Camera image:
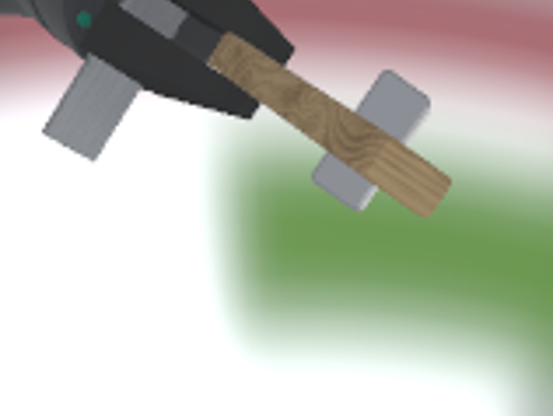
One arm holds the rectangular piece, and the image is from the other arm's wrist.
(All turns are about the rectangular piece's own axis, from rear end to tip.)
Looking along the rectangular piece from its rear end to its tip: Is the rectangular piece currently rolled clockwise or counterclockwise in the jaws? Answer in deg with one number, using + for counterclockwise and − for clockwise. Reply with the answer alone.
0
